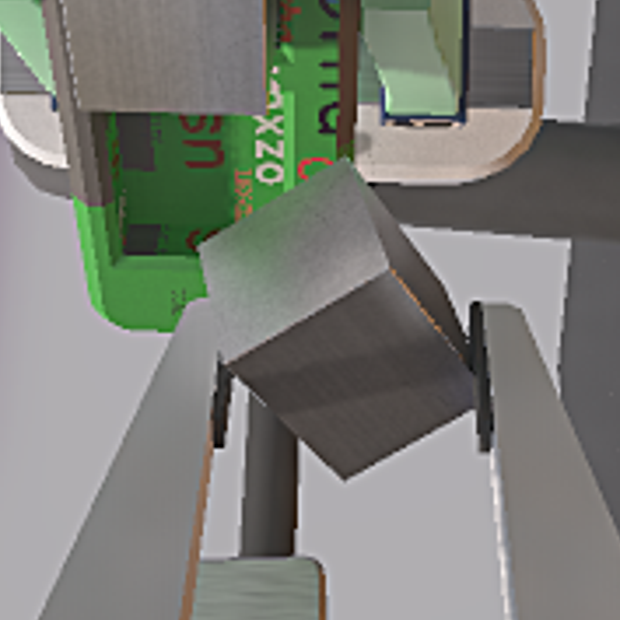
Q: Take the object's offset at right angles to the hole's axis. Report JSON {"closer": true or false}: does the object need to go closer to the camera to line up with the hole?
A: {"closer": true}
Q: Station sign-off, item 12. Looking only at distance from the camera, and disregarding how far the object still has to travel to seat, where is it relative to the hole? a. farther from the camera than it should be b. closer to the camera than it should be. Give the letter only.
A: a
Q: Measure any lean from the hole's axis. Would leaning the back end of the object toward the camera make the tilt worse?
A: Yes
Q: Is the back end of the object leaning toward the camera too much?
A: Yes
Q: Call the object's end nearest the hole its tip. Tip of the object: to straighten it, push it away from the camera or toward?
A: Toward
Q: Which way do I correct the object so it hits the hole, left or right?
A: left
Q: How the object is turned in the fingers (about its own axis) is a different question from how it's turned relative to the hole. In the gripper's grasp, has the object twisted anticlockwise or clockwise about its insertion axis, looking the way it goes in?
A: Anticlockwise
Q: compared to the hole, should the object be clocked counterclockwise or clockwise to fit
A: clockwise
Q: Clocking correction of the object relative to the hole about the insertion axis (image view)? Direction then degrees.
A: CW 31 deg
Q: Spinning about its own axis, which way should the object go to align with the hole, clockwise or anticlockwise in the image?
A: It should go clockwise.
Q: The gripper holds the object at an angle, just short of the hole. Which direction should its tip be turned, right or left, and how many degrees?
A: Right, 14 degrees
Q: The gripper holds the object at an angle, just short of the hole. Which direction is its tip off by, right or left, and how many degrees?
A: Left, 14 degrees
